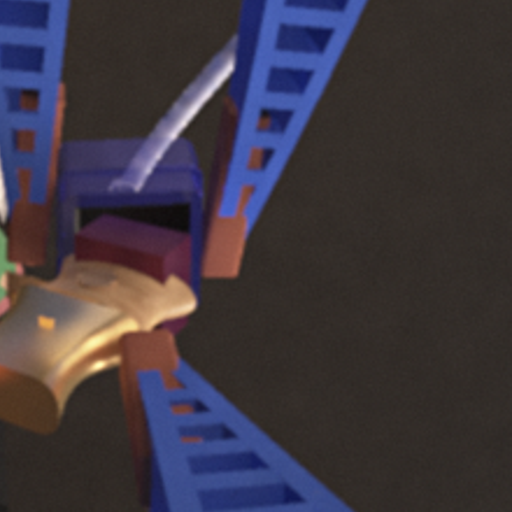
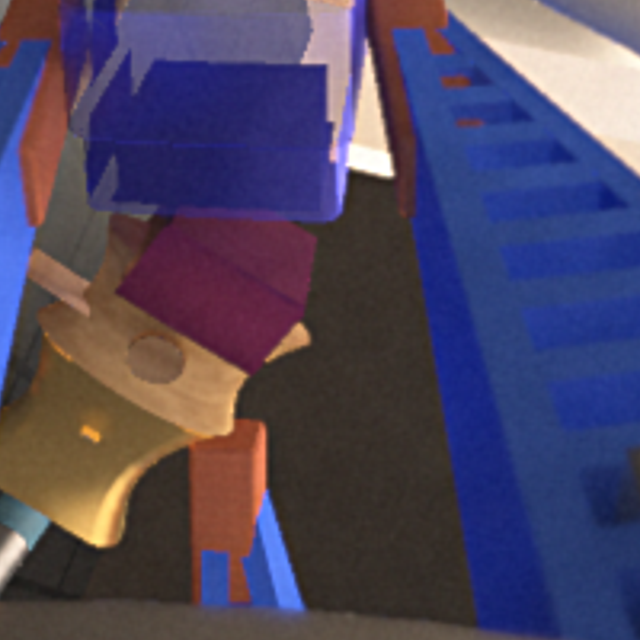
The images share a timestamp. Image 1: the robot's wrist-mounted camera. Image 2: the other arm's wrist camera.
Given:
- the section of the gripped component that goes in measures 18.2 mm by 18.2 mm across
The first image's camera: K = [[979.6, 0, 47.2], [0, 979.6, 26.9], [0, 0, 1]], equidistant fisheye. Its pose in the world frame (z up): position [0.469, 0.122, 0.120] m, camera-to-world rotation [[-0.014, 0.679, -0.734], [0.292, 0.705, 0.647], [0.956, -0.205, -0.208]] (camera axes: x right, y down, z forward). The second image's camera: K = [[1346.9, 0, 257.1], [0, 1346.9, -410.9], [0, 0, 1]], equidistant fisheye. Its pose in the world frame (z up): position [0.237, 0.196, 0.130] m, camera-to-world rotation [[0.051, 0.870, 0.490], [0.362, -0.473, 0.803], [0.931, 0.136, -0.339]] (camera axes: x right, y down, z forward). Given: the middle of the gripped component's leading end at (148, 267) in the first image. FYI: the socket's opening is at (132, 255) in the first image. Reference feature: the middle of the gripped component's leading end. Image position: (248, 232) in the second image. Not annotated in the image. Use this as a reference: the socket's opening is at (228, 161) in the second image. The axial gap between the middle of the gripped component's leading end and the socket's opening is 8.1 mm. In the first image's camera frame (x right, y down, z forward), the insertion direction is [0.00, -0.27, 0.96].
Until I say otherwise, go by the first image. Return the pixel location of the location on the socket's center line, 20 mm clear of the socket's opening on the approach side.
(142, 310)
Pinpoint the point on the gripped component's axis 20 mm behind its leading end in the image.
(91, 311)
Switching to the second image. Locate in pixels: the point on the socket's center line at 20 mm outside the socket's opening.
(234, 306)
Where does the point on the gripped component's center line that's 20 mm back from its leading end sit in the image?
(155, 346)
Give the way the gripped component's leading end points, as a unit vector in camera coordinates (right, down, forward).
[0.55, -0.84, -0.05]
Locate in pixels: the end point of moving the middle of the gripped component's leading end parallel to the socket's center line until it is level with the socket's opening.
(245, 170)
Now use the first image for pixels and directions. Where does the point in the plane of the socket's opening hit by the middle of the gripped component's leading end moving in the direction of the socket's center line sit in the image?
(144, 246)
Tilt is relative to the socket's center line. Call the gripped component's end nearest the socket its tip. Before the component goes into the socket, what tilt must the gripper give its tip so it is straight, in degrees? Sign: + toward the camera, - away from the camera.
+10.3°
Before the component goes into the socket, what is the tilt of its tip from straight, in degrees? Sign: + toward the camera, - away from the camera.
-10.3°
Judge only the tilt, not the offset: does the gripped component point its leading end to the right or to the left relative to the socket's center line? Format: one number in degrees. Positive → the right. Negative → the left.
33.4
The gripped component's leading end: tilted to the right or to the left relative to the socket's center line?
Right
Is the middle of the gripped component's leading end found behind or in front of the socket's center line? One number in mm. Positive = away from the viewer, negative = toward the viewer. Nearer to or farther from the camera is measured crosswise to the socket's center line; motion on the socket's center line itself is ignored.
-1.6
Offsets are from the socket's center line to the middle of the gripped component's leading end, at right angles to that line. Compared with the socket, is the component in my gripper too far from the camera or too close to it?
It's too close to the camera.
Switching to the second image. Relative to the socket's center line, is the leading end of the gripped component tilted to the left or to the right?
Right
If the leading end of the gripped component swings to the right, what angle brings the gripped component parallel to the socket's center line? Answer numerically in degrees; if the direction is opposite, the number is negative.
-34.7
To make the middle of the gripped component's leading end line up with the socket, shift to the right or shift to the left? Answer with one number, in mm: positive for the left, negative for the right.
1.9
